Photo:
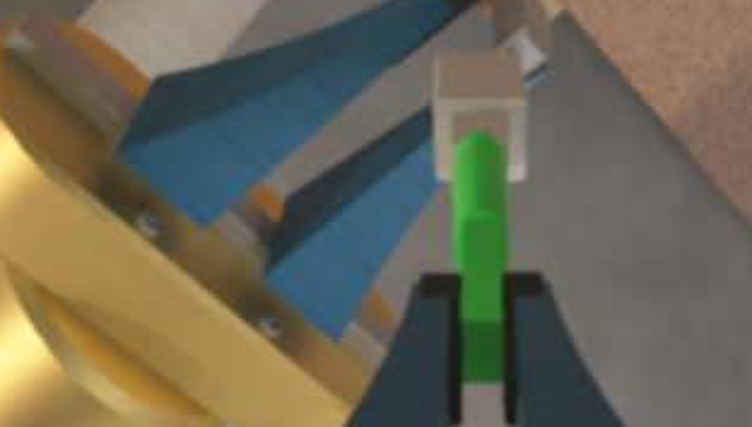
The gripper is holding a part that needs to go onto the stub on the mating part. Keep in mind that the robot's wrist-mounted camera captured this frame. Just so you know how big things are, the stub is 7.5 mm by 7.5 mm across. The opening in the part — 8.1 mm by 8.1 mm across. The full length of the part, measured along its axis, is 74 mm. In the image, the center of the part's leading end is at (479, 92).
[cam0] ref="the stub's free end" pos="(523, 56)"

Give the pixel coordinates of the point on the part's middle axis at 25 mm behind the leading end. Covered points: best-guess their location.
(480, 162)

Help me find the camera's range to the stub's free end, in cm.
21.1 cm

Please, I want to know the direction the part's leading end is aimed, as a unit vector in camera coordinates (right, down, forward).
[0.00, -0.63, 0.78]

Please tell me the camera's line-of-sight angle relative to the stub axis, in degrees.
24 degrees

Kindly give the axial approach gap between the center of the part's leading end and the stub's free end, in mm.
1.1 mm

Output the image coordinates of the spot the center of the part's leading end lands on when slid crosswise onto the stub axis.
(523, 58)

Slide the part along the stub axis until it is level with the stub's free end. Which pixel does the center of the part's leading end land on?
(479, 89)

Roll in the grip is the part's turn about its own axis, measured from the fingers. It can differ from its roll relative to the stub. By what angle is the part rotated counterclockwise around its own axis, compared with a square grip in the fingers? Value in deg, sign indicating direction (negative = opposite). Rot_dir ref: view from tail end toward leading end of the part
0

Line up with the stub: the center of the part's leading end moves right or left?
Right

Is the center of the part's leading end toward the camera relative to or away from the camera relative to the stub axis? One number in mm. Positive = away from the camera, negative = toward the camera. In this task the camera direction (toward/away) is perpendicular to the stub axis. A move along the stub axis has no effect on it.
6.0

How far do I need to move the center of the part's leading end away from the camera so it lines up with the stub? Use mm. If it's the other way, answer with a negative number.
-6.0
